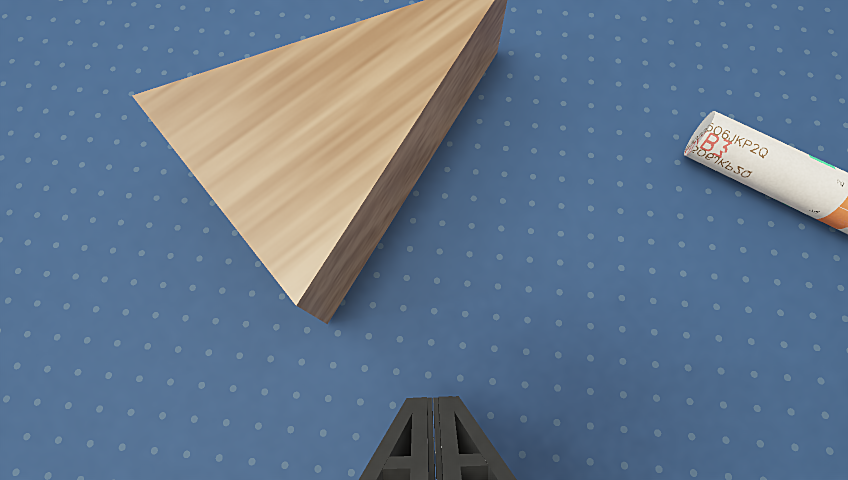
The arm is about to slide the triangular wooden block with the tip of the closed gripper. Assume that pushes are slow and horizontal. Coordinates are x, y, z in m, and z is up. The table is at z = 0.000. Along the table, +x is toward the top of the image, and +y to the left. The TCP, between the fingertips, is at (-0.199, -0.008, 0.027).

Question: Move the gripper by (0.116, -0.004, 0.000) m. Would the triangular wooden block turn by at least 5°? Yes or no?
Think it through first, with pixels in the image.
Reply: The push goes from (433, 414) to (443, 21).
In the image, it goes mostly up.
The center of mass is at (332, 144). Projected to the push's height, it's at (326, 130).
The push's line passes right of the center of mass.
Pushing up, right of the center of mass, turns it counterclockwise.
Answer: Yes
